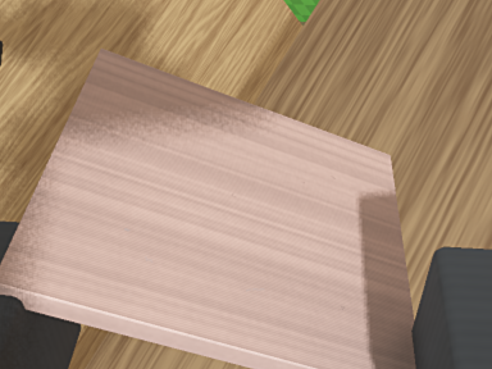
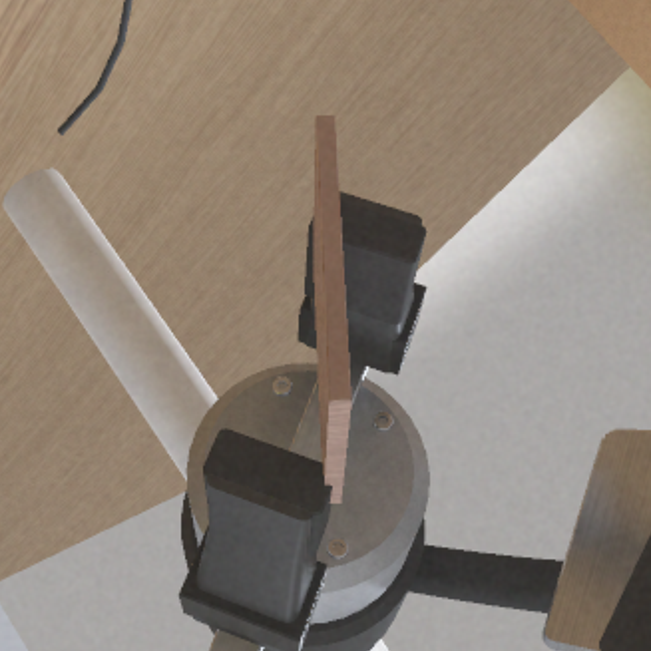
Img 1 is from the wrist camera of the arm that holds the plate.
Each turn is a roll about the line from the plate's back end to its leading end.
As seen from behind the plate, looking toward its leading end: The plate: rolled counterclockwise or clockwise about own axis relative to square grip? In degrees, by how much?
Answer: Clockwise, 22°

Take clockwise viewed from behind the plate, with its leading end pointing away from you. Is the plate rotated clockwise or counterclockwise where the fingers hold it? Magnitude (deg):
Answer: Clockwise, 22°
